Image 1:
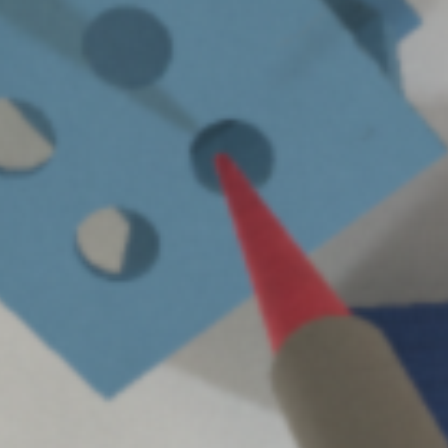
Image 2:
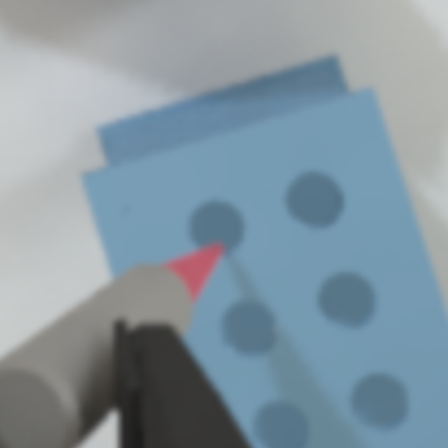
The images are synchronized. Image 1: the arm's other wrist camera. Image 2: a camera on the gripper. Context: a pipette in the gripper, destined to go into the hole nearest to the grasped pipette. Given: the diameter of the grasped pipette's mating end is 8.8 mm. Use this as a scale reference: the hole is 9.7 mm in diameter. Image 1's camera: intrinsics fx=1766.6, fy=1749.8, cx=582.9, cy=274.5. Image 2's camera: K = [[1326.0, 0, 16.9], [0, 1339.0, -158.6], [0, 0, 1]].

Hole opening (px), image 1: (231,159)
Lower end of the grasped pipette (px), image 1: (222,160)
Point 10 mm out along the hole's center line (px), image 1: (228,193)
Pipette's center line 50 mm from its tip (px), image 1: (331,369)
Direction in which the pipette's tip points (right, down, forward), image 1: [-0.36, -0.43, 0.83]
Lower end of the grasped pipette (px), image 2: (219,248)
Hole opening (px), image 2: (216,229)
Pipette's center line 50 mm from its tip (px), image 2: (151,306)
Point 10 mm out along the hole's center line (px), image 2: (219,244)
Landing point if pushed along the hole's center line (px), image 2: (217,241)
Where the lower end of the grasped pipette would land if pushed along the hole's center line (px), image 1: (223,144)

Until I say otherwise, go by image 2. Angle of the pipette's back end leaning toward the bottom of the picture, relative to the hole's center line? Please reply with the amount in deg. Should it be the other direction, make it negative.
-5.3

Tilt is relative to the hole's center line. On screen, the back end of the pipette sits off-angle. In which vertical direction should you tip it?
Down

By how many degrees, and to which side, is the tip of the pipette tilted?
12.3° to the right

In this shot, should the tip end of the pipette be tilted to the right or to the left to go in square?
It should be tilted to the left.

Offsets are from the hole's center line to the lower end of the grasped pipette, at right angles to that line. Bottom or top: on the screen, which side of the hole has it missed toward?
bottom

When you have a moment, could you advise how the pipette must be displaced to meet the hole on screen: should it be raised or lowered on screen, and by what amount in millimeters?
Raised, 1.9 mm
